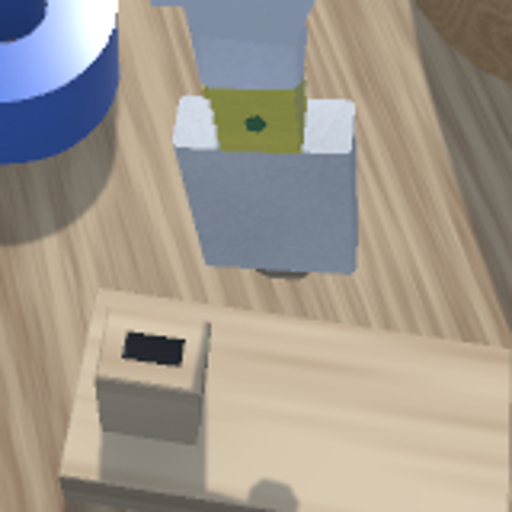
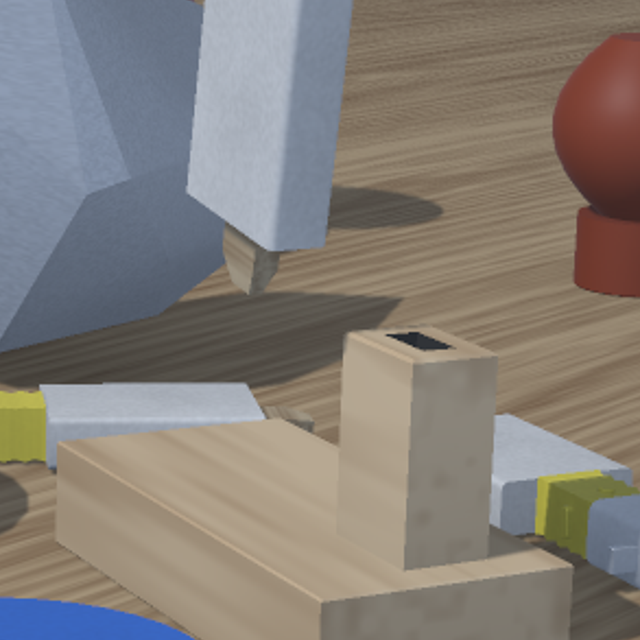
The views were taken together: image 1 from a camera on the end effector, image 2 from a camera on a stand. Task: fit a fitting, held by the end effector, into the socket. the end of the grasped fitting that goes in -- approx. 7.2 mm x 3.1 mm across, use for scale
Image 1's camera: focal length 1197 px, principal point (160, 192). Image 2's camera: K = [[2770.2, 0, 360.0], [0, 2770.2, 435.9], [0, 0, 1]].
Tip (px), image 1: (285, 273)
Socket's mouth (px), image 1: (153, 349)
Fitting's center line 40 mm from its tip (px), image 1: (261, 109)
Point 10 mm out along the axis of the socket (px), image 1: (153, 320)
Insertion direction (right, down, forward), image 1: [0.00, 0.49, 0.87]
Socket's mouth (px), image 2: (420, 341)
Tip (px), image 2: (247, 287)
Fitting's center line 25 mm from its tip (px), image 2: (270, 67)
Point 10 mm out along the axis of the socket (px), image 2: (424, 249)
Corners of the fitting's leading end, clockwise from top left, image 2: (232, 282), (245, 281), (261, 293), (248, 294)
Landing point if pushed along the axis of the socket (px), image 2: (246, 318)
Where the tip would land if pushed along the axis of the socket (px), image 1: (282, 284)
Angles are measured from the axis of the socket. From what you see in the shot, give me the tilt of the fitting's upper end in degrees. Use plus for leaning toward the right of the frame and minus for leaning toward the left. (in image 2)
4°
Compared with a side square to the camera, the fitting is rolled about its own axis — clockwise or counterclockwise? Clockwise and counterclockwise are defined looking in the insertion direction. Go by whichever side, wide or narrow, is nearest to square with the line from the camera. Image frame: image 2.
Counterclockwise
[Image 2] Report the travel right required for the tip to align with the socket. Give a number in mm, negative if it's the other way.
19.0
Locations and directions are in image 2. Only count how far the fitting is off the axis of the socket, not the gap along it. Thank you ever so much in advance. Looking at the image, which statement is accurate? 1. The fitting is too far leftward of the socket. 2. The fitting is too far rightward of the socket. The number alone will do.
1
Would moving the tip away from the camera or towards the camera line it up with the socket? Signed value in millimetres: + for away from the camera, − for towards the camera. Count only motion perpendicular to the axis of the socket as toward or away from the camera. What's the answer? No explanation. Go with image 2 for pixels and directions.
-8.0
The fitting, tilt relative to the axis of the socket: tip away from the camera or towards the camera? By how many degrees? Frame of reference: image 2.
Away, 8 degrees
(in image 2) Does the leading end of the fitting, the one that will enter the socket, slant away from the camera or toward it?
away
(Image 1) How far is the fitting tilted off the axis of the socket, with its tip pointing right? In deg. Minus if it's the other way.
9
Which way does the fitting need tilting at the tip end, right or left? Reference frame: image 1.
Left
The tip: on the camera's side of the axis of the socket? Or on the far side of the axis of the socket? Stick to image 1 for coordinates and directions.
Far side
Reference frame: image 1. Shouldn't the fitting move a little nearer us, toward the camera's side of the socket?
Yes
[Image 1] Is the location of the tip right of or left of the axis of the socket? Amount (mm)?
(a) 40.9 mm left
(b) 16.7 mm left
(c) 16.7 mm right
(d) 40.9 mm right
c
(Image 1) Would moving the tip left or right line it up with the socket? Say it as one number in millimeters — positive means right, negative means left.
-16.7
